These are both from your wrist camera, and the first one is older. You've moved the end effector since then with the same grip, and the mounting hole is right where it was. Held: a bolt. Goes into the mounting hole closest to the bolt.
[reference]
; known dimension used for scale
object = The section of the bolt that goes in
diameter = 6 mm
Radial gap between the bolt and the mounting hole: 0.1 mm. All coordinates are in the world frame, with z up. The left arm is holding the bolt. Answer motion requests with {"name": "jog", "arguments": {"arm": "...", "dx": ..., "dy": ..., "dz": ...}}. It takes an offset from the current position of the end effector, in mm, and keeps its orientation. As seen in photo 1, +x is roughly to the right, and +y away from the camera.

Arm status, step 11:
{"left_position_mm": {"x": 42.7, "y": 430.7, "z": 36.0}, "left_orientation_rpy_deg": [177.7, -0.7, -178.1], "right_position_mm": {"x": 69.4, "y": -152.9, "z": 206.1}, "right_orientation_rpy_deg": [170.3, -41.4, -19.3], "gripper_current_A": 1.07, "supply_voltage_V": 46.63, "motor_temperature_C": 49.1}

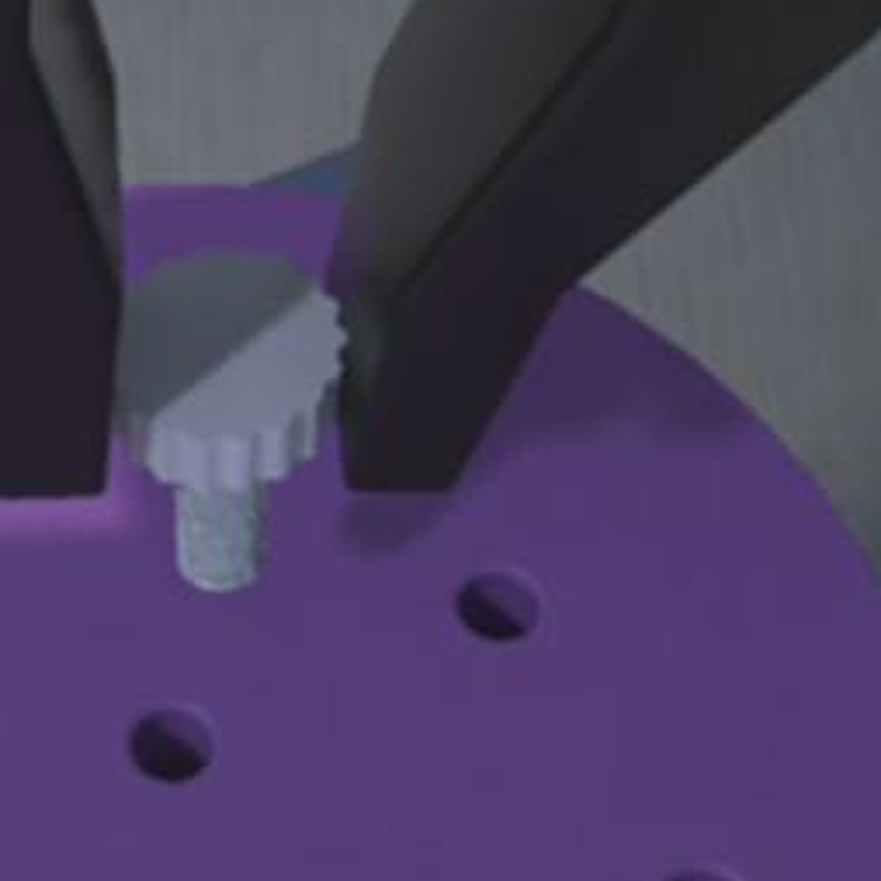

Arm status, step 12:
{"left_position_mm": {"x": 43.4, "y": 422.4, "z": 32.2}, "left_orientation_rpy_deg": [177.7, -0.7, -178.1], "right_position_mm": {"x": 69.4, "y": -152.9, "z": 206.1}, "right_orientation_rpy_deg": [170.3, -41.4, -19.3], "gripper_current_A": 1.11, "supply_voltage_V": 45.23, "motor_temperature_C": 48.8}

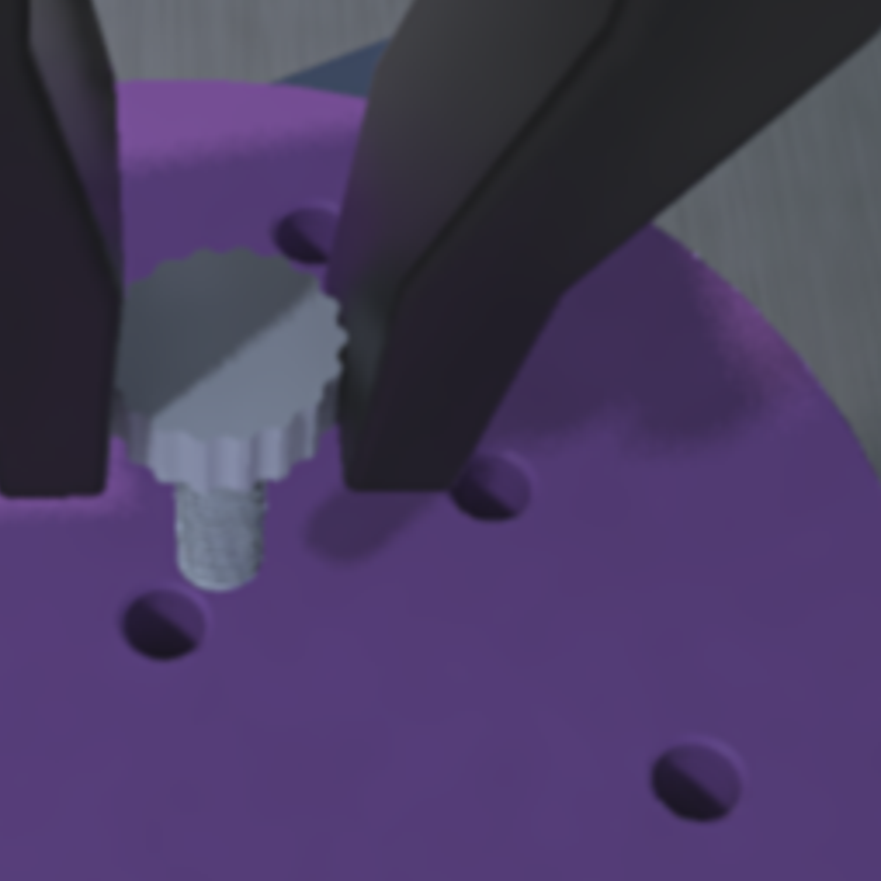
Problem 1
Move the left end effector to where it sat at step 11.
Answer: {"name": "jog", "arguments": {"arm": "left", "dx": -0.7, "dy": 8.3, "dz": 3.8}}
